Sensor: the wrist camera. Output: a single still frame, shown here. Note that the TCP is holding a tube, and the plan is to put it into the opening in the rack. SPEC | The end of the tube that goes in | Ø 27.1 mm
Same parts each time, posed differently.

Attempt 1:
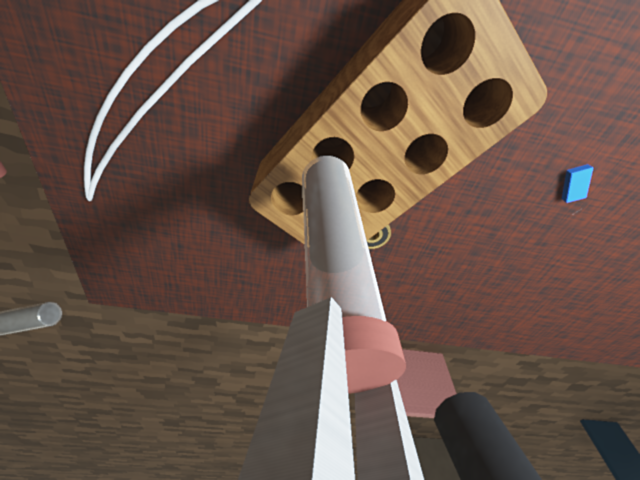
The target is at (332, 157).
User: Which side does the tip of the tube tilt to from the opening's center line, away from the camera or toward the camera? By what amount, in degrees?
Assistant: toward, 5 degrees
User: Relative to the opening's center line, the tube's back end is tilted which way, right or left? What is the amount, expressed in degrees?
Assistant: right, 3 degrees
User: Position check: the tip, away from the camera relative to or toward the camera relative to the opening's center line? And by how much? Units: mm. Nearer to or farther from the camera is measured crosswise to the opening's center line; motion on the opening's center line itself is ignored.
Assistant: toward, 1.5 mm
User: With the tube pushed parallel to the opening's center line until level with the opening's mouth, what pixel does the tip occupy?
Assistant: (324, 156)

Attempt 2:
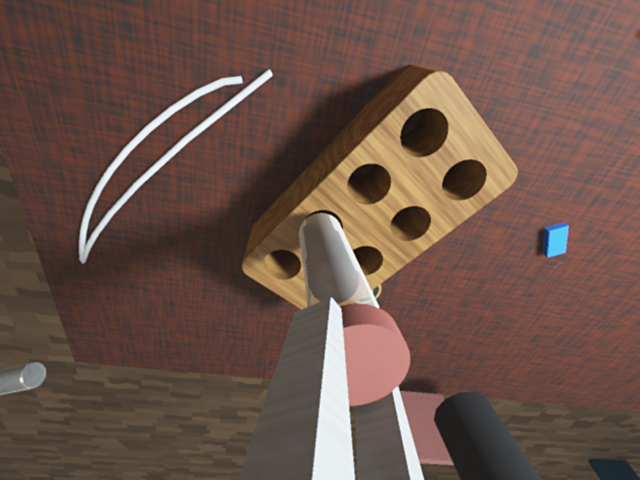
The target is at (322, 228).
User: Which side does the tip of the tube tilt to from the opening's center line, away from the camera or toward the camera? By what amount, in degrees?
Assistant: away, 10 degrees
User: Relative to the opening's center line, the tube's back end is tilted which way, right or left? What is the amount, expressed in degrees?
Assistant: right, 5 degrees
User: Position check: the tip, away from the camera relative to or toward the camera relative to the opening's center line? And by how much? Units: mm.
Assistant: toward, 3.2 mm
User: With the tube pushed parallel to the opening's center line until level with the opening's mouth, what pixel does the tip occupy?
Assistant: (319, 224)

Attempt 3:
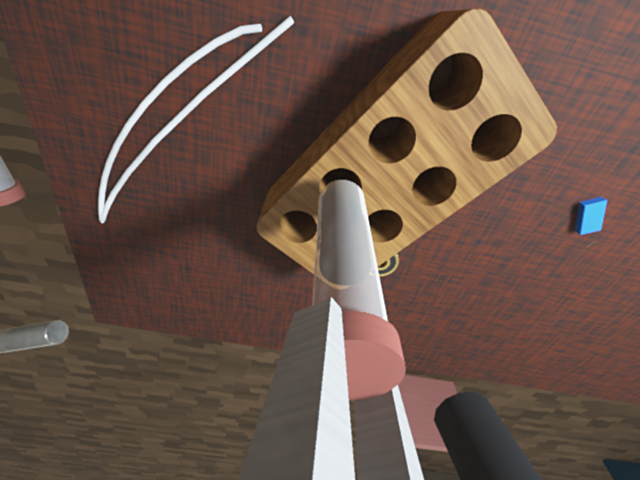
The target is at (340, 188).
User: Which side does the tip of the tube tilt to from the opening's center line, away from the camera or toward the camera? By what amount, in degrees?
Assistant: 0 degrees
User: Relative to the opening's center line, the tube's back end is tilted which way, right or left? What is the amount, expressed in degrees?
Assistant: 0 degrees
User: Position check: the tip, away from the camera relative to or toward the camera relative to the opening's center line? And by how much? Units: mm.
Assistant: 0.0 mm
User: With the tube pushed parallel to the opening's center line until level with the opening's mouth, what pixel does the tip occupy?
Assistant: (340, 188)

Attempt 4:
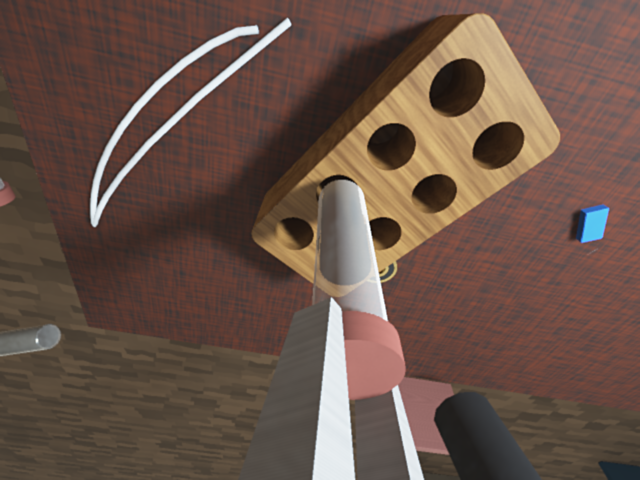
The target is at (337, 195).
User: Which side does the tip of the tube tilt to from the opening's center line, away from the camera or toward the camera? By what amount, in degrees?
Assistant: 0 degrees
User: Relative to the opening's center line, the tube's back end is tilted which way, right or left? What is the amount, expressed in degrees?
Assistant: 0 degrees
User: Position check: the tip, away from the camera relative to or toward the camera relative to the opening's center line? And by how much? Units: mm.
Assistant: toward, 1.1 mm
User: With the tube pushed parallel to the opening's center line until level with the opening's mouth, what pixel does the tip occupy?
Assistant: (340, 193)

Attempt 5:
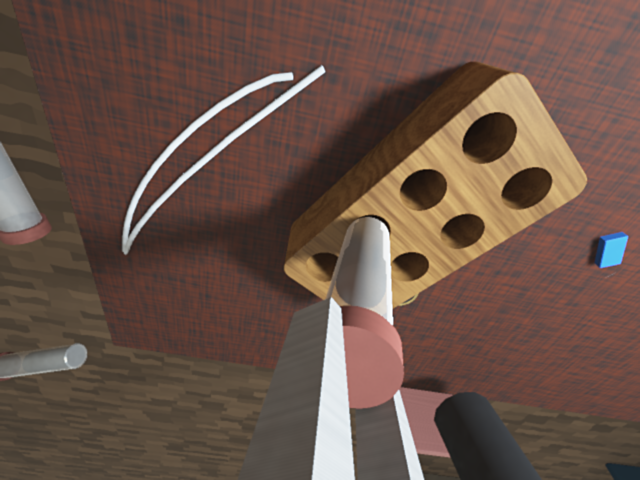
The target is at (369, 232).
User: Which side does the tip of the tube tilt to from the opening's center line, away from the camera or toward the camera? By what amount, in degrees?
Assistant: away, 15 degrees
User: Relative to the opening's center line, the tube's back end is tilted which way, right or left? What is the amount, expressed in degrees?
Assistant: left, 6 degrees
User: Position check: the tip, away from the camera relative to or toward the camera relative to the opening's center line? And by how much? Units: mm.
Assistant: toward, 1.1 mm
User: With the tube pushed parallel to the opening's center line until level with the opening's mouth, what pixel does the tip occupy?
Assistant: (366, 231)

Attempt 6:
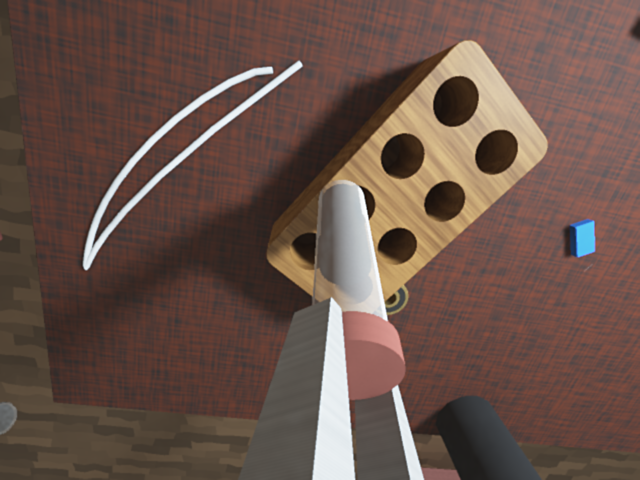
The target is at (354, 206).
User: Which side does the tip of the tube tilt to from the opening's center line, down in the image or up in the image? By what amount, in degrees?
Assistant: up, 15 degrees
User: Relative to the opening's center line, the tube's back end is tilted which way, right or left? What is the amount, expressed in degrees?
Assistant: left, 5 degrees
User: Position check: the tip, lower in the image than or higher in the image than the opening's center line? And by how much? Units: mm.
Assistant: higher, 6.9 mm
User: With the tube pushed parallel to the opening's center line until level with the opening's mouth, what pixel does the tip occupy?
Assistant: (339, 196)

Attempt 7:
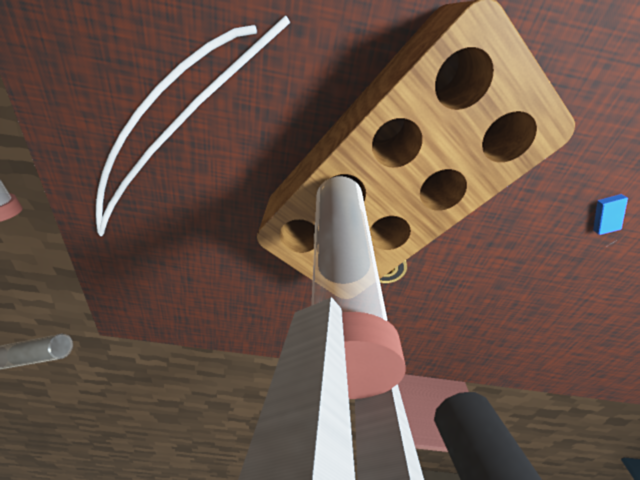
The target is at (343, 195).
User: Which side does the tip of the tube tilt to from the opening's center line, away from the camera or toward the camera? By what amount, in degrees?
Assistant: toward, 1 degree
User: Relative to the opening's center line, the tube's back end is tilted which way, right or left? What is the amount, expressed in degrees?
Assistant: right, 1 degree
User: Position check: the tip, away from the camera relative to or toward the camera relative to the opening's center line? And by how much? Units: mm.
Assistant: toward, 1.3 mm
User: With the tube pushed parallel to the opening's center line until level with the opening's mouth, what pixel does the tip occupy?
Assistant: (338, 193)

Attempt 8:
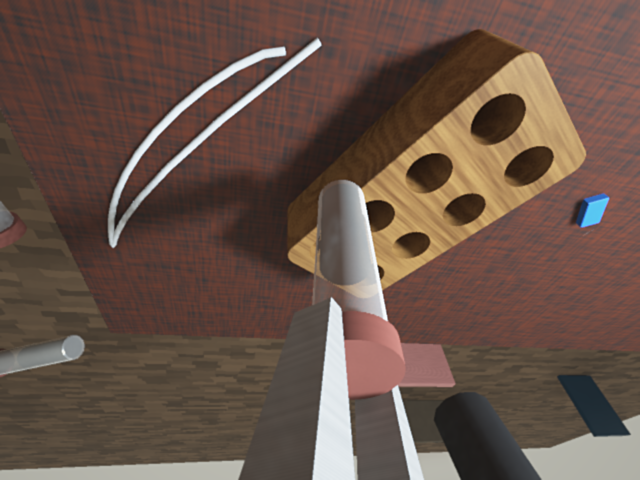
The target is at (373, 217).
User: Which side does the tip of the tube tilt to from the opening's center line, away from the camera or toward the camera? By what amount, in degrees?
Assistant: away, 10 degrees
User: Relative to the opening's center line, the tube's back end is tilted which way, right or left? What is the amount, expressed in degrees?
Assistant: left, 3 degrees
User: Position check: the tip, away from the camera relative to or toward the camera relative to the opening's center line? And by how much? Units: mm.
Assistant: toward, 22.4 mm
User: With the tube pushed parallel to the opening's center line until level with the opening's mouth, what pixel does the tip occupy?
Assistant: (340, 197)
